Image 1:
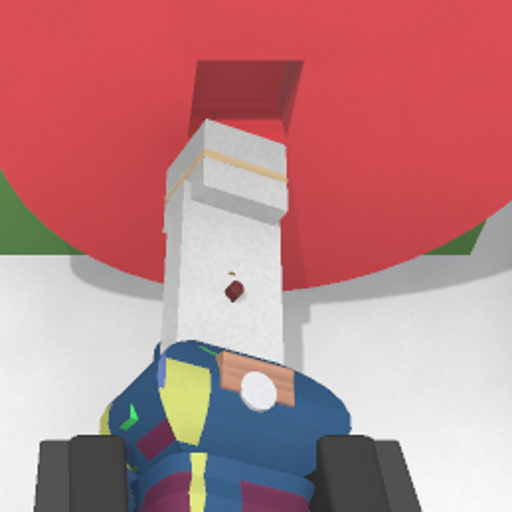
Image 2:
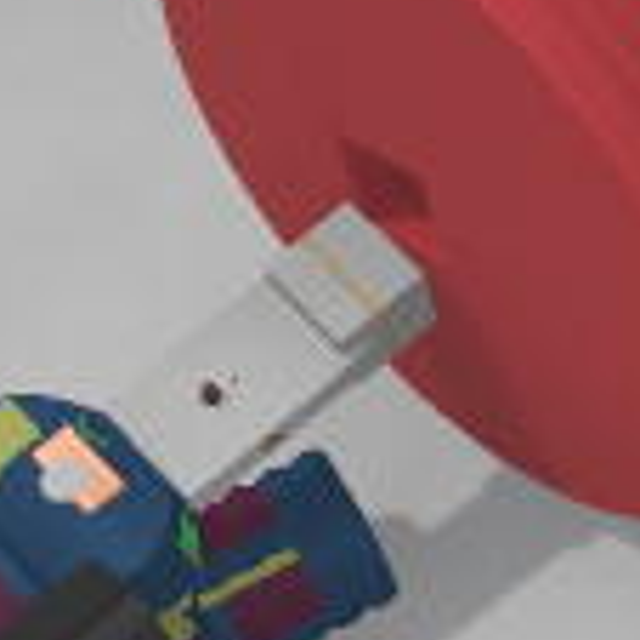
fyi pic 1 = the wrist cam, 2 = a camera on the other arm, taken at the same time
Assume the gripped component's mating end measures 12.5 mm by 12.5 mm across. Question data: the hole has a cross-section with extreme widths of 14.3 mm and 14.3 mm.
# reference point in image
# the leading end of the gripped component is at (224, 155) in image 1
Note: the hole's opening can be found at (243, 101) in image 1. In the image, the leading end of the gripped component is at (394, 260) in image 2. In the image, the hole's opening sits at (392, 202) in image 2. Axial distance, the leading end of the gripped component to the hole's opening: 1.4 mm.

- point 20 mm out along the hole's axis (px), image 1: (263, 205)
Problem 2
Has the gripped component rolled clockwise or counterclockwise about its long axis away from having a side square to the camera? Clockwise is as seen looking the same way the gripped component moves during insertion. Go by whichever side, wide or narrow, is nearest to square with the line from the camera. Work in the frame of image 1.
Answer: clockwise
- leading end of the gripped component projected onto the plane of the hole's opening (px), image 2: (403, 253)
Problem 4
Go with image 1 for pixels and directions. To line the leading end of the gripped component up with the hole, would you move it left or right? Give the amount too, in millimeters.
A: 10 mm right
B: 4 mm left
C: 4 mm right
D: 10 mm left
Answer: C
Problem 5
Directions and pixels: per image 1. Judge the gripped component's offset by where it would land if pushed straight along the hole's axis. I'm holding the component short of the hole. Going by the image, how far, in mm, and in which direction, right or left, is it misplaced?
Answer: 4 mm, left
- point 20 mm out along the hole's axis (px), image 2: (249, 311)
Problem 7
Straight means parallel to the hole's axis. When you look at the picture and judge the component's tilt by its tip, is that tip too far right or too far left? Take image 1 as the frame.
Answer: The tip is too far right.
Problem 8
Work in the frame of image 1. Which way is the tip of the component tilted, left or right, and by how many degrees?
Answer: Right, 7.9 degrees
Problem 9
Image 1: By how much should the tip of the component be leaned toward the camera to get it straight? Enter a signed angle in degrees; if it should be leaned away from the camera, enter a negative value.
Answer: -5.7°
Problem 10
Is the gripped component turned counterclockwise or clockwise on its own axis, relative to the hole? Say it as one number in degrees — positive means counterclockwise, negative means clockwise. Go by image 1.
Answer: -20.2
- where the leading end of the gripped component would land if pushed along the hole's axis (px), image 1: (223, 148)
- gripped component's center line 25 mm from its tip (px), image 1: (222, 304)
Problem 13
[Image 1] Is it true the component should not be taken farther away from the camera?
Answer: Yes
